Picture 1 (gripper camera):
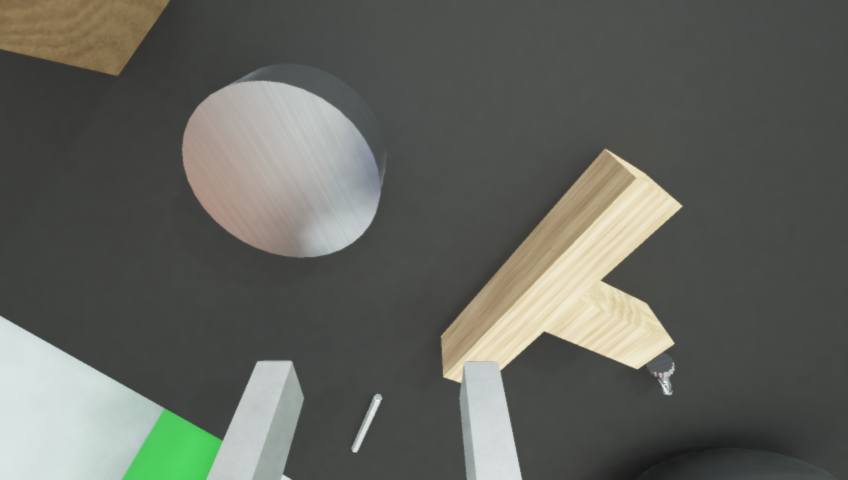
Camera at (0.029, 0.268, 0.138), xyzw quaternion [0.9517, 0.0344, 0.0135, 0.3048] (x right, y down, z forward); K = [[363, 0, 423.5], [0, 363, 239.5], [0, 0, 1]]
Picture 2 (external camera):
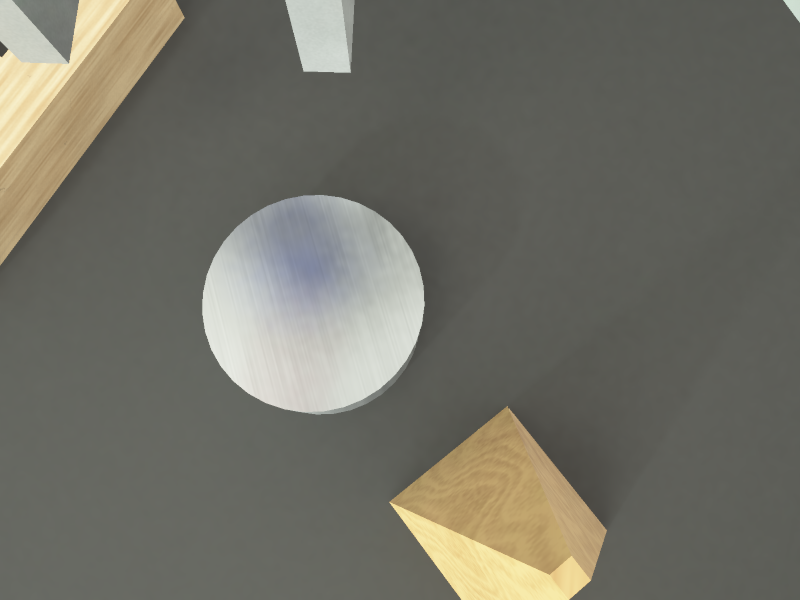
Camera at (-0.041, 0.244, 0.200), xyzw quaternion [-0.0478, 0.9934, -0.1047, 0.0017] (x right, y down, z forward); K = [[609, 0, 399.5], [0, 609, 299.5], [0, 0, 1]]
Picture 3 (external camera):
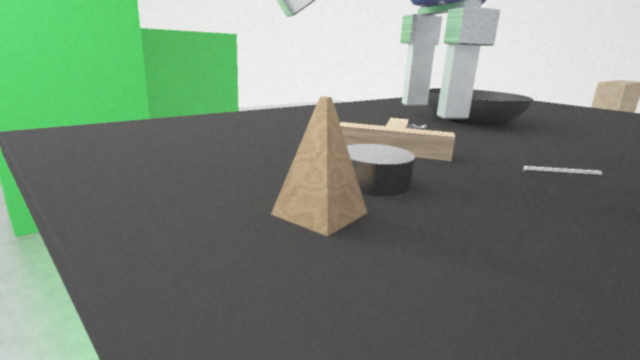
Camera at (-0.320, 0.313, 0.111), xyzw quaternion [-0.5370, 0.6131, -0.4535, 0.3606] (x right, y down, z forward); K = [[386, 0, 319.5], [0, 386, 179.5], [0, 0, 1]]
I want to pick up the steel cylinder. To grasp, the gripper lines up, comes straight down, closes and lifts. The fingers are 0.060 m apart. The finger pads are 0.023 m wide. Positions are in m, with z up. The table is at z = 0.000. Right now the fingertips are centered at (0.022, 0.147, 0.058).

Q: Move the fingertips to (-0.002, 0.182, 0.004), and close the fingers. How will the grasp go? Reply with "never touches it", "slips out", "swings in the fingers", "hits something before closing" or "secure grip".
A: hits something before closing
